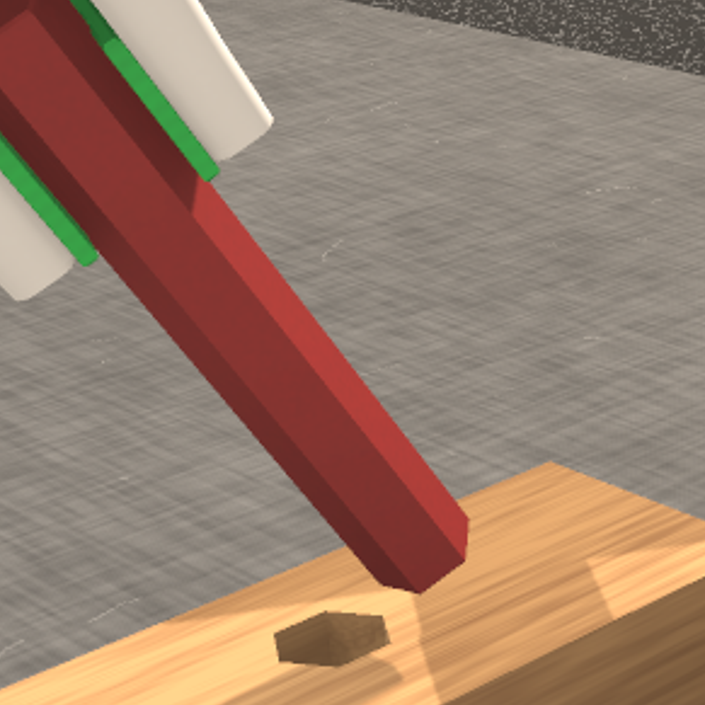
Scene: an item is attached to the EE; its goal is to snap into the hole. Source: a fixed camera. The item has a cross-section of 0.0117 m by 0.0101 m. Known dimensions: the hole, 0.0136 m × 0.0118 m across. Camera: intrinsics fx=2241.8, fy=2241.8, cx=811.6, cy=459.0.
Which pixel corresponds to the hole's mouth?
(331, 638)
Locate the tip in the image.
(426, 553)
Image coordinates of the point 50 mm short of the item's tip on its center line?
(164, 230)
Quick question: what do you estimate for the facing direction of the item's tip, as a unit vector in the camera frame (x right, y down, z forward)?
[0.36, 0.62, 0.70]
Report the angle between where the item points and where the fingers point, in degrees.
0°
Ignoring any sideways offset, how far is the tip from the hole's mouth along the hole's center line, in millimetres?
9 mm
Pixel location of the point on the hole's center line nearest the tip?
(322, 564)
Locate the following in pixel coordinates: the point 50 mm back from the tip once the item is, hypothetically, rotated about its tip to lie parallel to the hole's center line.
(377, 94)
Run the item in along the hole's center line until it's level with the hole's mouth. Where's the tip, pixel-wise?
(434, 626)
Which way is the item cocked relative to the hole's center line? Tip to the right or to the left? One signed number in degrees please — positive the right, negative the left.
24
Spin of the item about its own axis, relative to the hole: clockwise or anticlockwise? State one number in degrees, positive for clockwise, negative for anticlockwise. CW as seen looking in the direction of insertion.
20
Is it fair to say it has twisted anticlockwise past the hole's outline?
No
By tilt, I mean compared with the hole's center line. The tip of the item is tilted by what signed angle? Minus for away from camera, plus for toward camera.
-20°
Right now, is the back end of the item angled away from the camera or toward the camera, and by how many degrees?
Toward the camera, 20 degrees
